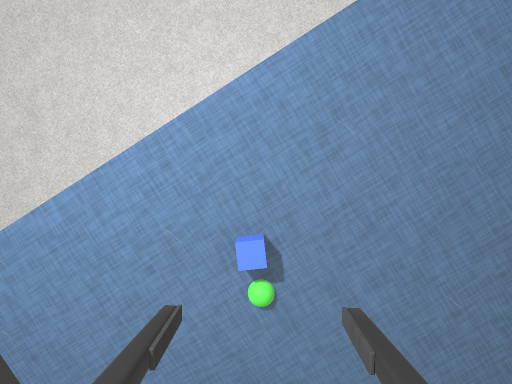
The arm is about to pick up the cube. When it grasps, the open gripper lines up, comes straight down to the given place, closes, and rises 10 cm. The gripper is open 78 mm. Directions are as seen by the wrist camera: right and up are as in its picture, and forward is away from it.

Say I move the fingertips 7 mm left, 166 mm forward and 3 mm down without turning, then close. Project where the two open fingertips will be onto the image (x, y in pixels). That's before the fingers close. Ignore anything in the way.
(215, 250) and (289, 251)

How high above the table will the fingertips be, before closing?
15 mm

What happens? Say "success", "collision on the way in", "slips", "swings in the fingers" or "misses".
success
